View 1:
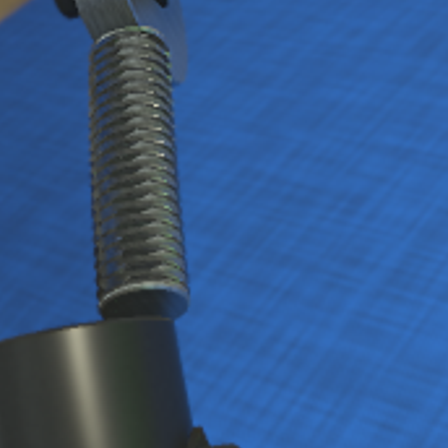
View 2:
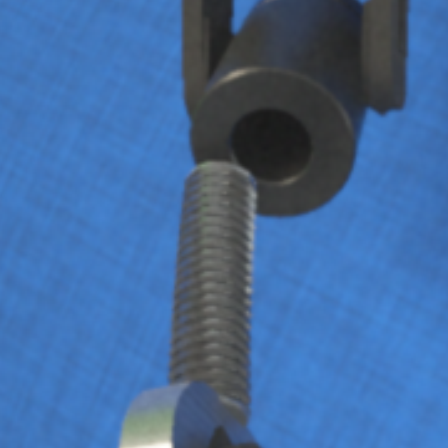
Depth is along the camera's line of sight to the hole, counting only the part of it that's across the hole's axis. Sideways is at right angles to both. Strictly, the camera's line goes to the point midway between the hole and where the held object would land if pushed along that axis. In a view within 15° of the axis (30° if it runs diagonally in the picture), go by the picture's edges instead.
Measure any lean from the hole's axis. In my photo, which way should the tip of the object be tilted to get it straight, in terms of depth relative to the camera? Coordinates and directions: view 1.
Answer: Away from the camera
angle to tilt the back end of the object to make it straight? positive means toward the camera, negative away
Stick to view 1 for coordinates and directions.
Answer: +18°
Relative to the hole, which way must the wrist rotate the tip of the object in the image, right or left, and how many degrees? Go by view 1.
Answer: Right, 4 degrees
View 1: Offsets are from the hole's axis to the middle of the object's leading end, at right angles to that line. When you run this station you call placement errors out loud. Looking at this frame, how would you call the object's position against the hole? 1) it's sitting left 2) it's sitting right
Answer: 2
